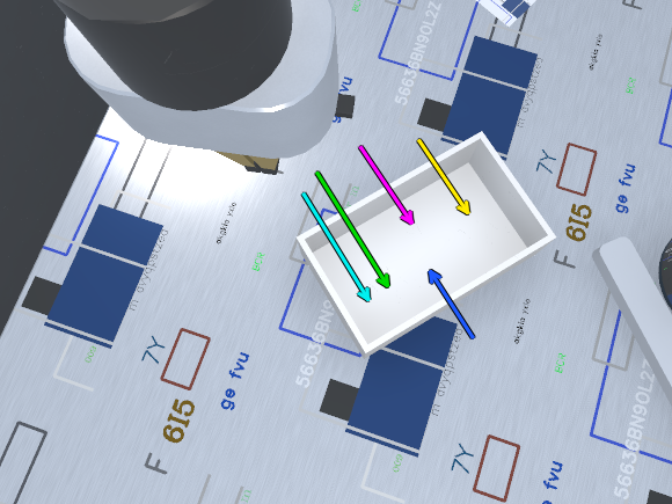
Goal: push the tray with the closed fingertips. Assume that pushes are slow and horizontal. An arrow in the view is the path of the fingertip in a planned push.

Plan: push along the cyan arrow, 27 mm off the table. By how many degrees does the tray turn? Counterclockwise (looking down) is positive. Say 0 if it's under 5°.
37
